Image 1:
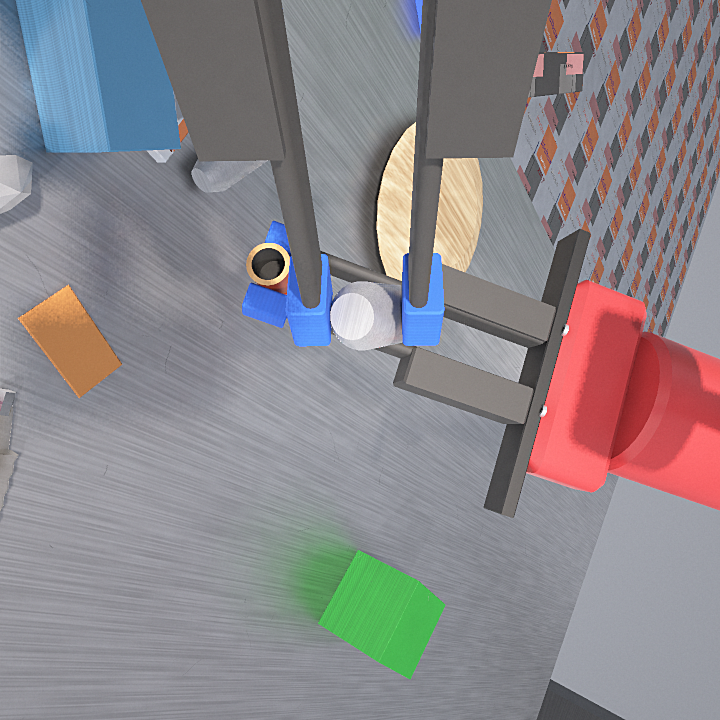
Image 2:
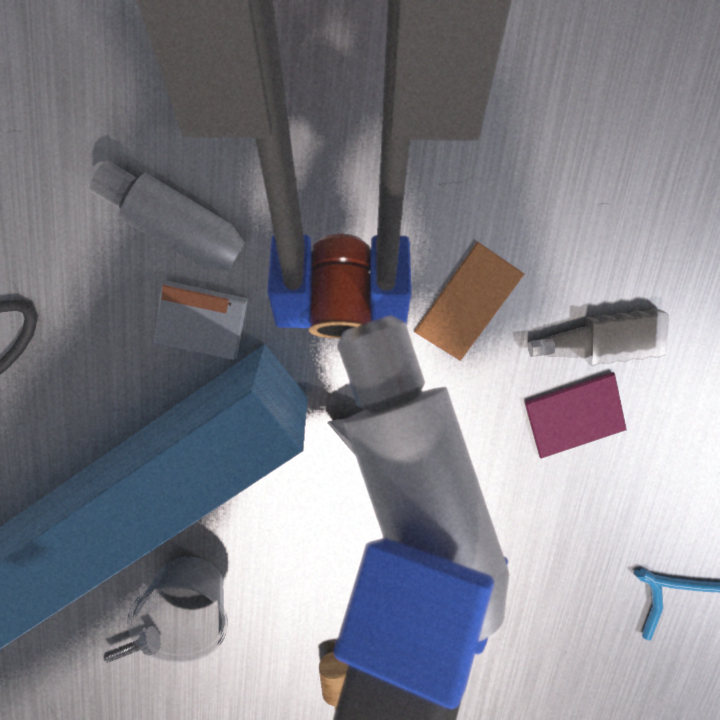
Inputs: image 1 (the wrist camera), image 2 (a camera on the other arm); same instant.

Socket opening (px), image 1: [268, 263]
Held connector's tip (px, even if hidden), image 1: [408, 313]
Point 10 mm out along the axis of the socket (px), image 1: [262, 254]
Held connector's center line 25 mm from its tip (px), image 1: [385, 314]
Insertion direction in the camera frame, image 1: [0.02, 0.17, 0.99]
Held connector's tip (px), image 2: [367, 323]
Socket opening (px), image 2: [340, 330]
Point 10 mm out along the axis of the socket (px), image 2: [340, 369]
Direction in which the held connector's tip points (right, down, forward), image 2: [-0.32, -0.95, -0.02]
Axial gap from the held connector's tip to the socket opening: 13.3 mm
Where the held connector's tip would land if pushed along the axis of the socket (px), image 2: [367, 247]
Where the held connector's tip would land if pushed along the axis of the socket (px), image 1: [406, 323]
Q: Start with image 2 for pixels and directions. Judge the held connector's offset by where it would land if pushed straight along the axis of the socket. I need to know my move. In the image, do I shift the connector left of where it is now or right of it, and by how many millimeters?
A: Left of it, 5.4 mm
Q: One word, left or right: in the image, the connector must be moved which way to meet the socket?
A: left
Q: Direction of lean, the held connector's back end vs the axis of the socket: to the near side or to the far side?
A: Far side
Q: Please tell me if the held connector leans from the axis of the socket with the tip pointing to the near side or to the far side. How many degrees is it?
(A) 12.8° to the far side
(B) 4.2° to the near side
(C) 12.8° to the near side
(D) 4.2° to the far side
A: C
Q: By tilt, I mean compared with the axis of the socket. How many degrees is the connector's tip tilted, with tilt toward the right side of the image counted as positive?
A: -19.3°
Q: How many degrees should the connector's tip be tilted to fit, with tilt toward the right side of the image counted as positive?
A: 19.3°
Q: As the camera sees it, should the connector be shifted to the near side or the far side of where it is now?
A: the far side
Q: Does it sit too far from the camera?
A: No.
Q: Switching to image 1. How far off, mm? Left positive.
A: -42.0 mm
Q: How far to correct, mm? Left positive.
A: 42.0 mm
